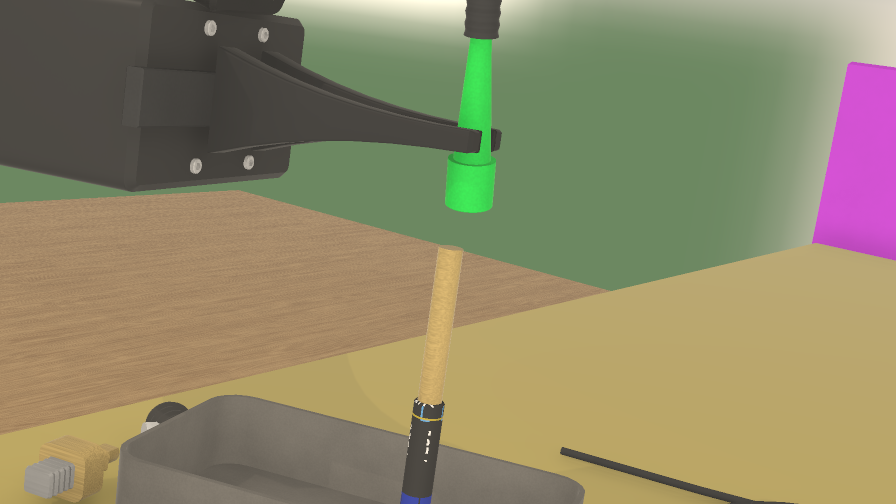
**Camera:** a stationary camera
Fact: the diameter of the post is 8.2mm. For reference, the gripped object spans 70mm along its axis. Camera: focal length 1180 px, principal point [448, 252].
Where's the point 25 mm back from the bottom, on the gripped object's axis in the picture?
[474, 129]
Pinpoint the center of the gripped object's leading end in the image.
[468, 204]
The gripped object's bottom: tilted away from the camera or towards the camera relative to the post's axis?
away
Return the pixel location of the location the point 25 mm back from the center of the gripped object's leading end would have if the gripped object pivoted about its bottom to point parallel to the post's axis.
[479, 127]
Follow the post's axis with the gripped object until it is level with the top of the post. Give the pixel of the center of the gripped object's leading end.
[461, 253]
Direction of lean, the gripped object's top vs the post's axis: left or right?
left
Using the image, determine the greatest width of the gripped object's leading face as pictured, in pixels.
47
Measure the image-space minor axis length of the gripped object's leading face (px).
16
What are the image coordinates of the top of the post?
[451, 247]
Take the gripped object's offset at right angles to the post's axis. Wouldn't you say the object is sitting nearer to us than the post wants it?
Yes
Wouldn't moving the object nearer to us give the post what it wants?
No
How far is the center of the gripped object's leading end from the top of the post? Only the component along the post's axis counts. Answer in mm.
16 mm
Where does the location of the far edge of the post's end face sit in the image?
[451, 245]
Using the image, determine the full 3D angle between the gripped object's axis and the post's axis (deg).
11
